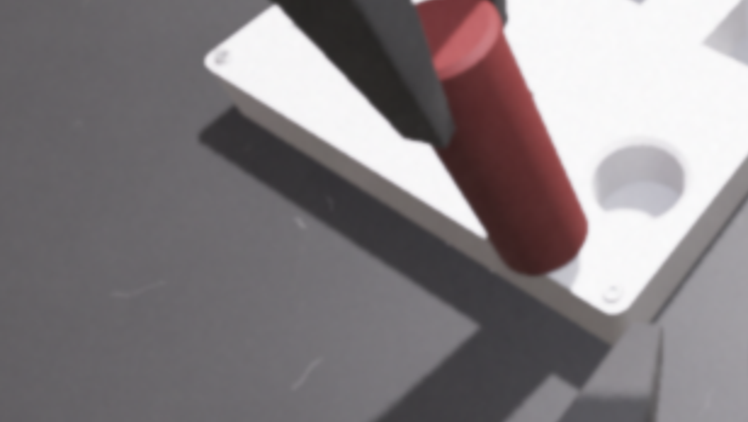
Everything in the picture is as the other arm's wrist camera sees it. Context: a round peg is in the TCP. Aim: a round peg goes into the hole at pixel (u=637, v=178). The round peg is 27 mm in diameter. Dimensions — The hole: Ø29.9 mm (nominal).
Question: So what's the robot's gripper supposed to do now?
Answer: Tilt the round peg's top 7° to the right and 4° nearer to the camera, pivoting on its bottom. Move the round peg 30 mm to the right and 18 mm further from the camera. Then push it straight in.
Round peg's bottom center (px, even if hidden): [545, 237]
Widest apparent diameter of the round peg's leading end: 86 px
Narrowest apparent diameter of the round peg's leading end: 66 px
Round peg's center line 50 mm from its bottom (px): [483, 123]
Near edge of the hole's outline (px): [648, 218]
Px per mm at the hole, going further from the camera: 2.7
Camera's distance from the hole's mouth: 26.5 cm
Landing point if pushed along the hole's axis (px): [549, 249]
